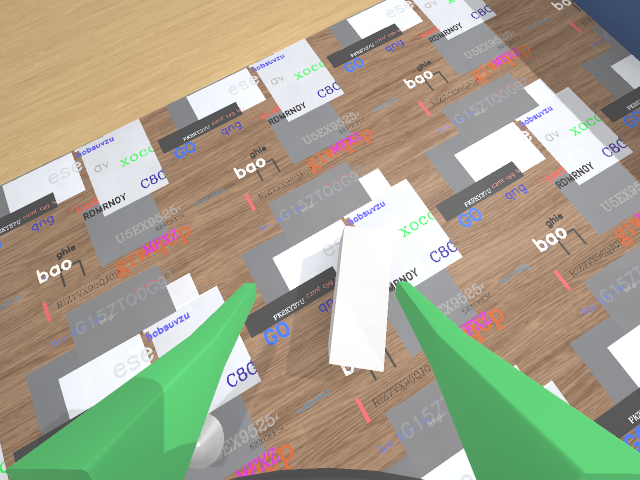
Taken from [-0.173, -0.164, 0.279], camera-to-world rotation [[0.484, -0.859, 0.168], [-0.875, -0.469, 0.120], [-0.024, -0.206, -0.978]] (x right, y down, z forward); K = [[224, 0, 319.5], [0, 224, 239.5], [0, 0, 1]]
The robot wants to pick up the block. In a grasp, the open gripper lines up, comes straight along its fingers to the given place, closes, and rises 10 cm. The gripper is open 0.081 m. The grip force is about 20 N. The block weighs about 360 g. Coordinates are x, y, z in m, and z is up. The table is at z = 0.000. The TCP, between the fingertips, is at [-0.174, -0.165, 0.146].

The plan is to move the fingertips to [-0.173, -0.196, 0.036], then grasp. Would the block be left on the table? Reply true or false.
false

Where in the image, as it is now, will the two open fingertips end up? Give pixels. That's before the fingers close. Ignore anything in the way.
[313, 302] and [391, 301]

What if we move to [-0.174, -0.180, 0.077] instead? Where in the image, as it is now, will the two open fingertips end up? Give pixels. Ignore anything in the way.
[294, 297] and [387, 296]

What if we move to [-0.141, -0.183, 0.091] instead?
[315, 264] and [413, 263]
